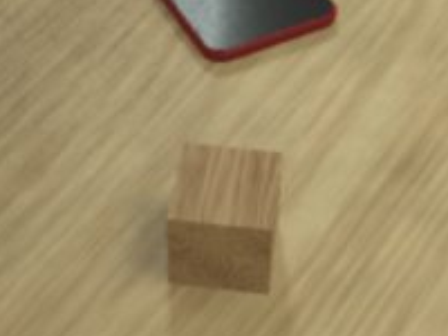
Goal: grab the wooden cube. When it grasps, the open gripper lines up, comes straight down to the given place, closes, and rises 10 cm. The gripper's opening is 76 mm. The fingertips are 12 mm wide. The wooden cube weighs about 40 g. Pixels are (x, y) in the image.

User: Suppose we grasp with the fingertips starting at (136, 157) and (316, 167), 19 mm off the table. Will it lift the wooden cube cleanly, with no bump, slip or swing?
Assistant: No.
